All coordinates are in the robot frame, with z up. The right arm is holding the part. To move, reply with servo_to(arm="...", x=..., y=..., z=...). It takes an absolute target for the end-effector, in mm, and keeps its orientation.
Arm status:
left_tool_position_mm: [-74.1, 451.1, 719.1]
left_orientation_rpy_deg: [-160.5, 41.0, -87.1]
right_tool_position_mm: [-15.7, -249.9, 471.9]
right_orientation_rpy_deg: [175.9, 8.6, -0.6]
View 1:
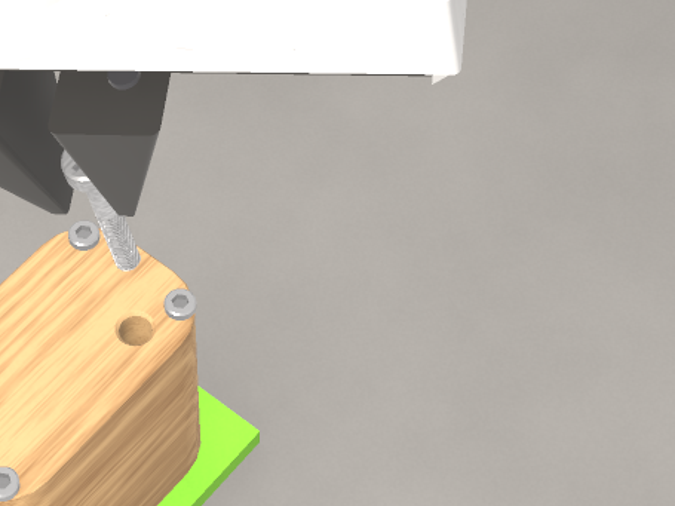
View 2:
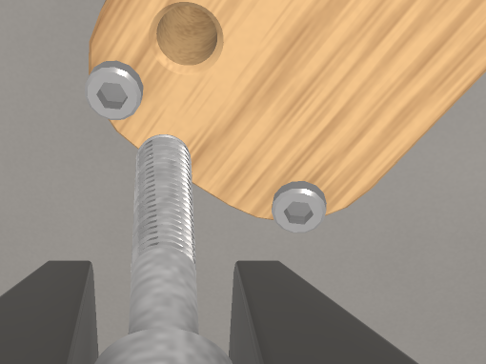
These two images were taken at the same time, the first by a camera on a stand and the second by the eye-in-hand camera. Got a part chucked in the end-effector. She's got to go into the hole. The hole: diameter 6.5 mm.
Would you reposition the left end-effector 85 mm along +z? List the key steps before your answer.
Now at [-74.1, 451.1, 719.1]
Move by [0.0, 0.0, 85.0]
x: -74.1 + 0.0 = -74.1
y: 451.1 + 0.0 = 451.1
z: 719.1 + 85.0 = 804.1
Final answer: servo_to(arm="left", x=-74.1, y=451.1, z=804.1)
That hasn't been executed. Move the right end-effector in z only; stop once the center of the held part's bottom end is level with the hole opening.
servo_to(arm="right", x=-15.7, y=-249.9, z=451.2)
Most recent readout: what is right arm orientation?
[175.9, 8.6, -0.6]
